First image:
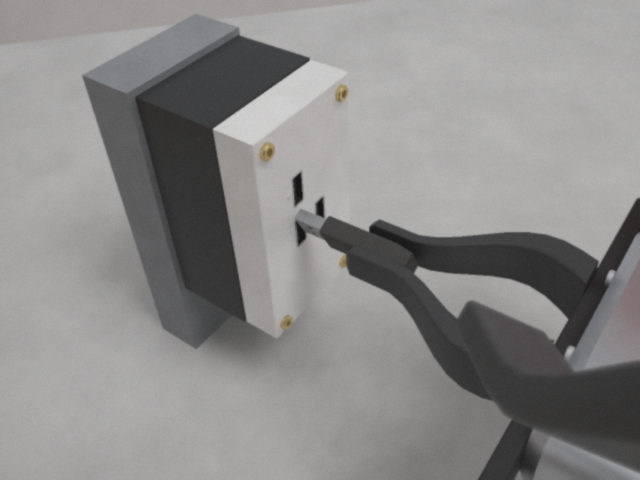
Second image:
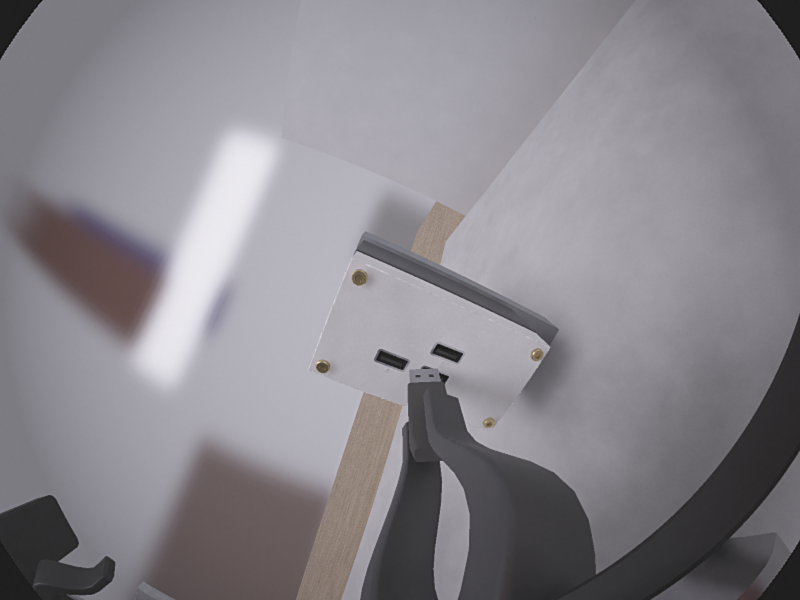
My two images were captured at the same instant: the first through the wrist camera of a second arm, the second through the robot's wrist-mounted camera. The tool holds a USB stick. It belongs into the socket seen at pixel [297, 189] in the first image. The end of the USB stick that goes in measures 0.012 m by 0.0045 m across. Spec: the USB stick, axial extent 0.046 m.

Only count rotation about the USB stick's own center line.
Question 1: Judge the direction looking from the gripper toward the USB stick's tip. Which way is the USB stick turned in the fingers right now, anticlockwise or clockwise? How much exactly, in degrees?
26 degrees anticlockwise
